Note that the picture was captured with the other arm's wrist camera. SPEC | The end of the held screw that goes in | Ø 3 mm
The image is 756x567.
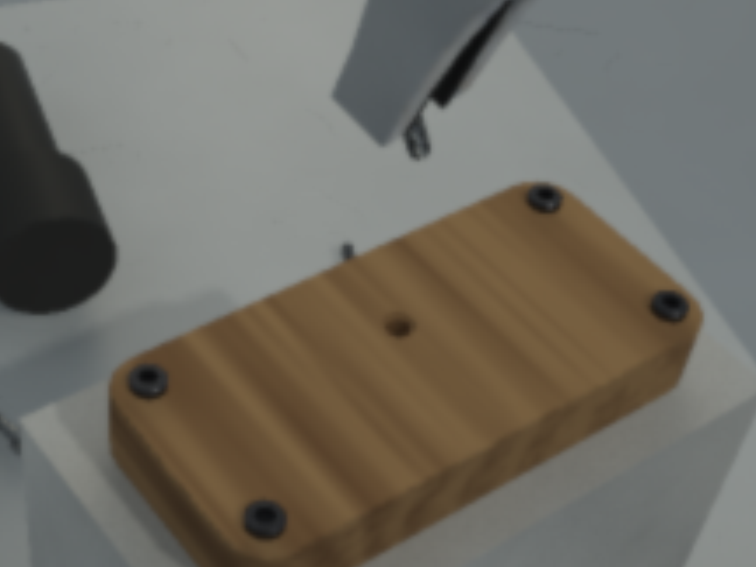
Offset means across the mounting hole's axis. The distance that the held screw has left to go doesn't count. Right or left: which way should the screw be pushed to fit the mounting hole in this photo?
It should be pushed to the right.
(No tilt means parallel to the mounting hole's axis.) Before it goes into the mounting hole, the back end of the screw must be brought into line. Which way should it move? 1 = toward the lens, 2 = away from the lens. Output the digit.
2
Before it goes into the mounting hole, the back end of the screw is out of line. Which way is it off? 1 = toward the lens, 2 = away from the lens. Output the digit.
1
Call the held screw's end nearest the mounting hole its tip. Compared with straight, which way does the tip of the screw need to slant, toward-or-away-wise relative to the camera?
Toward the camera
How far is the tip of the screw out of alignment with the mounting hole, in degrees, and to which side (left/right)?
12 degrees, right
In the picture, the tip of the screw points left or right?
right
